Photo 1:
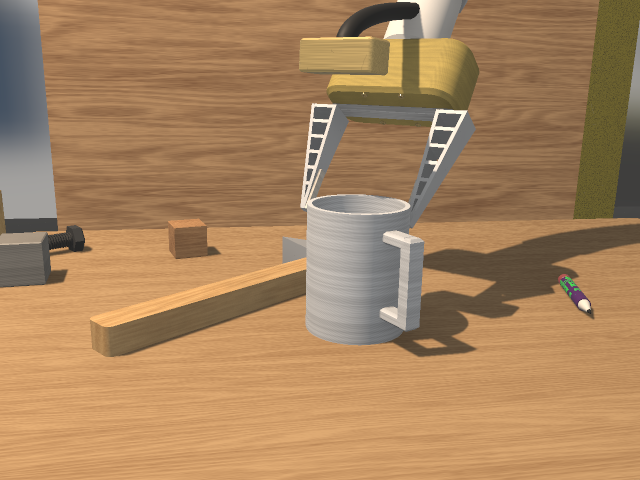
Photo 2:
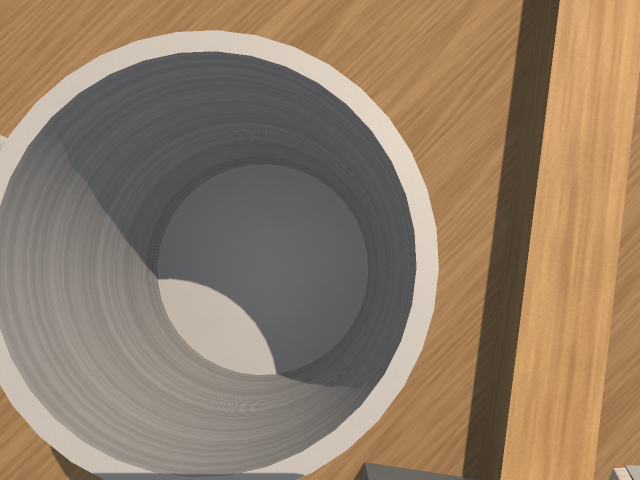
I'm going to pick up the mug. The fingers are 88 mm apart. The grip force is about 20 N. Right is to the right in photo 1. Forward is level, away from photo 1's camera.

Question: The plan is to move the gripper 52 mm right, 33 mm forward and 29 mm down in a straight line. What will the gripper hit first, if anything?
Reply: Nothing
